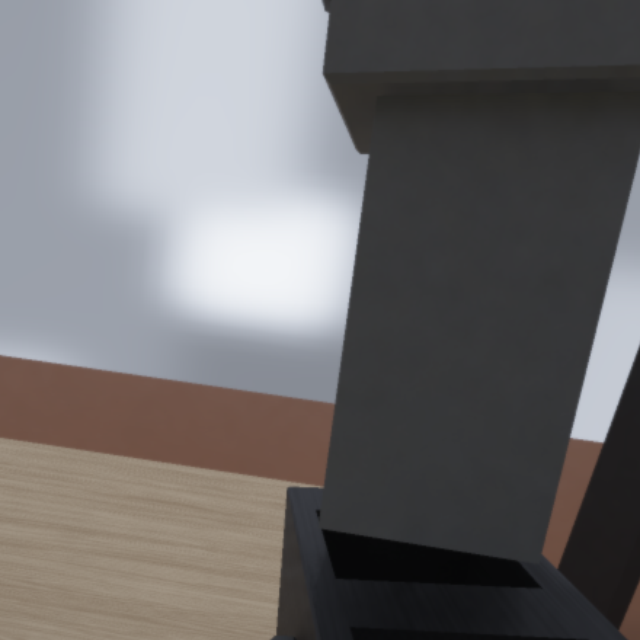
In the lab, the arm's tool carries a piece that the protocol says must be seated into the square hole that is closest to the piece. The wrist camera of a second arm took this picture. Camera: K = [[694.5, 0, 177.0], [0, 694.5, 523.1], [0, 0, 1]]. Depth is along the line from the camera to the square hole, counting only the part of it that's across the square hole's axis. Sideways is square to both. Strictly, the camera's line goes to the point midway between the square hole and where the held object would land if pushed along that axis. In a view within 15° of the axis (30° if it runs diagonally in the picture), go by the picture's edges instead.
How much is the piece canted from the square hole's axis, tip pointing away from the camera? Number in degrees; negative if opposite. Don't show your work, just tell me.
-4

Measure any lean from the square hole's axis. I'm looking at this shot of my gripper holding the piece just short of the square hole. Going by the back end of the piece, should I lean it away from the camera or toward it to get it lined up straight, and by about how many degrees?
Toward the camera, 4°

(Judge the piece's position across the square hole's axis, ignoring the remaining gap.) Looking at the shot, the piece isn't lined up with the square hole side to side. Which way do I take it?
Left

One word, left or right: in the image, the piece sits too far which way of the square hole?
right

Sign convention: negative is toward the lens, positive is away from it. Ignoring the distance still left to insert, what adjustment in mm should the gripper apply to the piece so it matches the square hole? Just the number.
3.8

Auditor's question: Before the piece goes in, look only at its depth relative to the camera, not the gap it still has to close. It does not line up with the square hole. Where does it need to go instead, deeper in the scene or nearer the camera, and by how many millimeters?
Deeper in the scene, 3.8 mm

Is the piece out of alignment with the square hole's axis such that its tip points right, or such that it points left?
Left

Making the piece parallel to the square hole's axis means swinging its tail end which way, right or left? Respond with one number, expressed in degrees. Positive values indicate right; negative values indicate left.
-2

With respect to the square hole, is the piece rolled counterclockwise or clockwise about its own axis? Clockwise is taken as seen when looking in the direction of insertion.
Clockwise

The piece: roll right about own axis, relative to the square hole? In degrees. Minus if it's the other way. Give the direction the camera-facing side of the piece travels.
-14

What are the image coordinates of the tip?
(424, 517)

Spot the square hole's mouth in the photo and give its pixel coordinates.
(414, 544)

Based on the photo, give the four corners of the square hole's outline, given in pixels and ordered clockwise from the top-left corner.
(315, 509), (477, 516), (542, 588), (335, 578)

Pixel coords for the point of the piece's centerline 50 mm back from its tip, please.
(481, 206)

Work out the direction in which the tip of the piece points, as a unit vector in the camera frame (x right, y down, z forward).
[-0.07, 0.95, 0.31]

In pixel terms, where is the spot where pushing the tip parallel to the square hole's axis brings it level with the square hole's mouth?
(418, 552)
